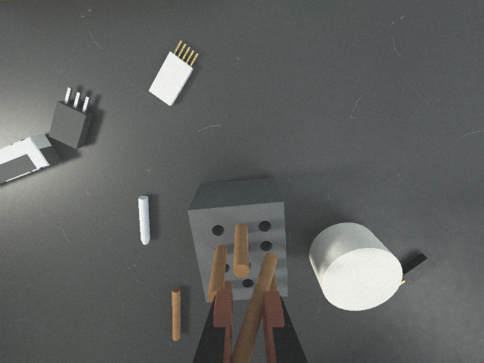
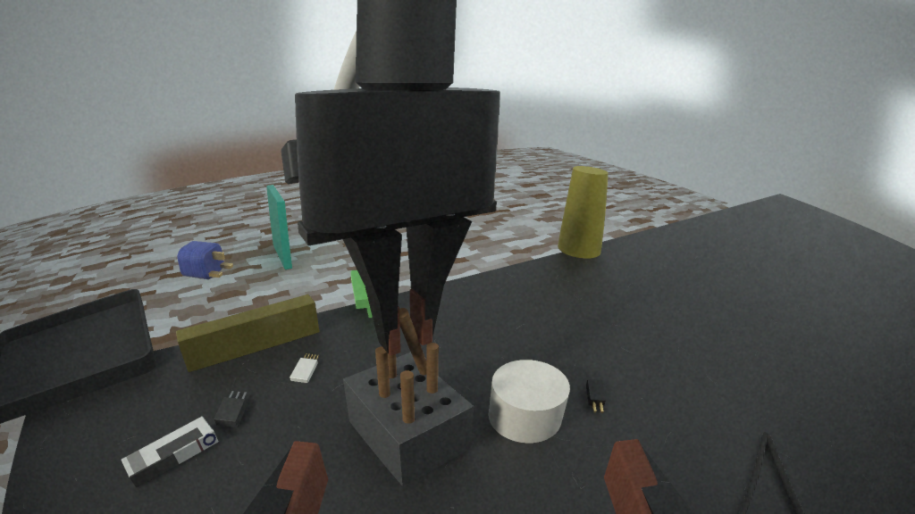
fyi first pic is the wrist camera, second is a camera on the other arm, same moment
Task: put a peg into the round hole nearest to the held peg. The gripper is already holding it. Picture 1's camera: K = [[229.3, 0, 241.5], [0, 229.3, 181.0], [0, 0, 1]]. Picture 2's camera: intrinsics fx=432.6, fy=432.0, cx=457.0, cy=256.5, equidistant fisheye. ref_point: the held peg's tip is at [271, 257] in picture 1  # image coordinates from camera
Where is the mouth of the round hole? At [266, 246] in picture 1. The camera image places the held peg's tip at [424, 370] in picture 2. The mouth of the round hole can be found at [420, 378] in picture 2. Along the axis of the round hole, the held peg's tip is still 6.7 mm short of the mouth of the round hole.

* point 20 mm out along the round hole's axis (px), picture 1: [270, 272]
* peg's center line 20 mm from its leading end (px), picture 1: [261, 290]
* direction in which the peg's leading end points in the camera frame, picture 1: [0.33, -0.46, 0.82]
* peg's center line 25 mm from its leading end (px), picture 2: [414, 345]
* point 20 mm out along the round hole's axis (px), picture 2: [419, 351]
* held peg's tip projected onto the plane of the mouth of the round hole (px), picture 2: [424, 379]
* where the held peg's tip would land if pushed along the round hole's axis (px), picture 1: [269, 249]

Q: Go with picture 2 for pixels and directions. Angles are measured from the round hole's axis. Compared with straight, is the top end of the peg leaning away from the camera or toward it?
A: Toward

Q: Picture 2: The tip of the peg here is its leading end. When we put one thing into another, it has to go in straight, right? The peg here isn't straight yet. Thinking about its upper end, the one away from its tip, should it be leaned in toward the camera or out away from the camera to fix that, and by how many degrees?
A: Out away from the camera, 17.4 degrees.

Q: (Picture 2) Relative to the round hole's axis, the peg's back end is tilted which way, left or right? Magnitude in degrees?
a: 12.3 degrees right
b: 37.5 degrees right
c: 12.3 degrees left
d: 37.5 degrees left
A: c

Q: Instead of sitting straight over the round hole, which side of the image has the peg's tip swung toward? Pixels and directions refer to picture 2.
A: Right
